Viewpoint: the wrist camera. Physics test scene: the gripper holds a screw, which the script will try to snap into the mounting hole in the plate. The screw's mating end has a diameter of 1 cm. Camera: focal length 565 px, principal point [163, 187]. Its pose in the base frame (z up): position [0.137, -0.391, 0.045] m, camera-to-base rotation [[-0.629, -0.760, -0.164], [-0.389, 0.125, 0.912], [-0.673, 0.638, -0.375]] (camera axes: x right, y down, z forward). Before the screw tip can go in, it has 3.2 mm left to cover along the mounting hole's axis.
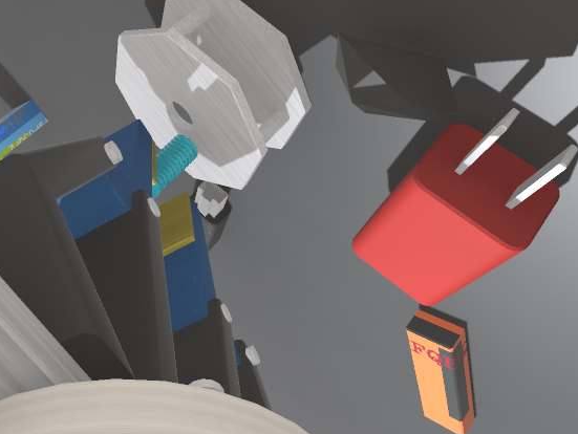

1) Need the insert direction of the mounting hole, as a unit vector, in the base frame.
[0.00, 0.00, -1.00]
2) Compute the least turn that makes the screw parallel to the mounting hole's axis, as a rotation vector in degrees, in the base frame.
[-1, 0, 0]
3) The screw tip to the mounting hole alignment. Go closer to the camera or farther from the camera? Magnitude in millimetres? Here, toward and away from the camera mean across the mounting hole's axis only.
closer, 3.6 mm
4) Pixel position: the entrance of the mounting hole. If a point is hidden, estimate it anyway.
[179, 116]
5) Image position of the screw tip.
[187, 145]
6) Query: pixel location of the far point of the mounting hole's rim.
[173, 121]
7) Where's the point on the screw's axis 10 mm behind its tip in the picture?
[166, 165]
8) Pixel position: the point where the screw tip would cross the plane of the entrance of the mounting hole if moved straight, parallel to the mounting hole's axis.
[193, 139]
